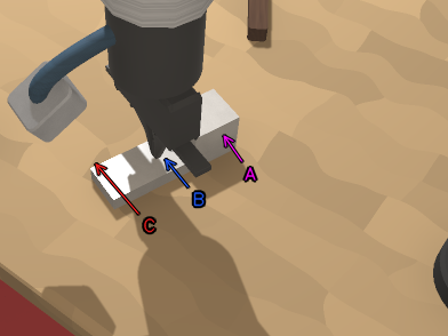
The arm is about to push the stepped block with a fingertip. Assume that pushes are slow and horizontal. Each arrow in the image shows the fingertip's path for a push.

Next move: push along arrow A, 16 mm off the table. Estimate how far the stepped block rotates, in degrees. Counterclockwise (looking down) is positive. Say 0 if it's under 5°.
16
